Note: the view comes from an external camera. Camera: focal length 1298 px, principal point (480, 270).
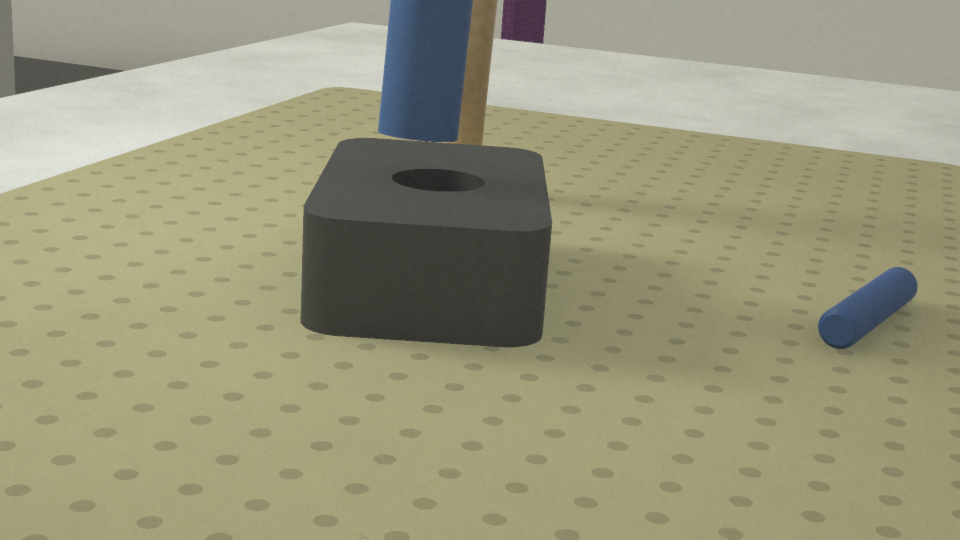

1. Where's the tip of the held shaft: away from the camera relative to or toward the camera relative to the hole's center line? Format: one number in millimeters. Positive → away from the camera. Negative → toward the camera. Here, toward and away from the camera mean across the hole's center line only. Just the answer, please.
0

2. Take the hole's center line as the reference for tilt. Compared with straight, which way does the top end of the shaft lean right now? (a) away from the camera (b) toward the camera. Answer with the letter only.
a

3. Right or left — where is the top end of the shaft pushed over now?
It is pushed over to the right.

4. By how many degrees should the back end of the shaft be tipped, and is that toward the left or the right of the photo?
2.8°, toward the left.

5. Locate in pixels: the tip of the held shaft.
(417, 135)

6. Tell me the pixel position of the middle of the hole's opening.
(438, 179)

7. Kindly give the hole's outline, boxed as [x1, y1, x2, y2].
[391, 168, 484, 191]

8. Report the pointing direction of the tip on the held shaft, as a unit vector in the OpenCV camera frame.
[-0.11, 0.97, 0.21]

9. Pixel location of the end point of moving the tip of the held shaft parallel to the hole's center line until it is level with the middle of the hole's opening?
(415, 178)
